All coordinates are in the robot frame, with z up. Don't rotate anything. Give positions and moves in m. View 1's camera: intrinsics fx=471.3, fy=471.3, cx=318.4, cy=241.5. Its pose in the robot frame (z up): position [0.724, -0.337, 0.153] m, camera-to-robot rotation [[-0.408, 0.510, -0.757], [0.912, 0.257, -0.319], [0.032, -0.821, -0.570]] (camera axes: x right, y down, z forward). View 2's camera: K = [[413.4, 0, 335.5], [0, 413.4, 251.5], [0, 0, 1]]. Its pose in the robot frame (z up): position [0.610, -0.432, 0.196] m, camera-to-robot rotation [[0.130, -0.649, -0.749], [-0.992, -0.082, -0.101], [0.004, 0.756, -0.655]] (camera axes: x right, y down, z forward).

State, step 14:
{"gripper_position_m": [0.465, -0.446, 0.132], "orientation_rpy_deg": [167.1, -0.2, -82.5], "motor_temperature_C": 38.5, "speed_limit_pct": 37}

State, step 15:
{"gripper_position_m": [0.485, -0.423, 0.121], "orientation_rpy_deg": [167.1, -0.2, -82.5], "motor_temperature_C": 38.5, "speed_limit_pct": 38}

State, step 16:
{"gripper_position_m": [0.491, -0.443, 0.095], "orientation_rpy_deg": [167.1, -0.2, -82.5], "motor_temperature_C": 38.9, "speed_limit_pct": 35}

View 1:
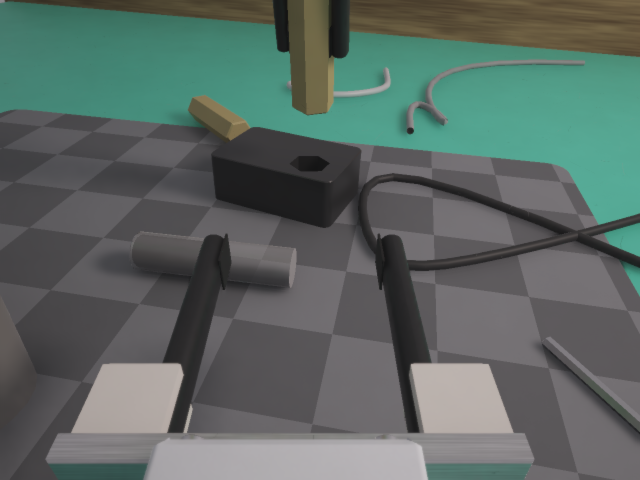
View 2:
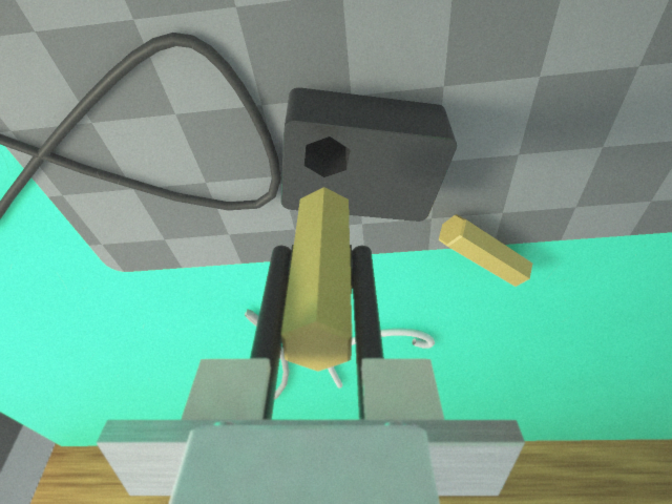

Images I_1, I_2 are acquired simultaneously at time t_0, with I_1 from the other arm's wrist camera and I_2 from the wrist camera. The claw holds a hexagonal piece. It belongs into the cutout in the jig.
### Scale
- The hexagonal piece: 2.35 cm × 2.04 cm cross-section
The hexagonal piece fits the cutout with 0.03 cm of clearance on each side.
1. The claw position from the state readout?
[0.491, -0.443, 0.095]
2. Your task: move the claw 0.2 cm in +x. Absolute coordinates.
[0.493, -0.443, 0.095]
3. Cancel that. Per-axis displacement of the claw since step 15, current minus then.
[0.006, -0.020, -0.026]
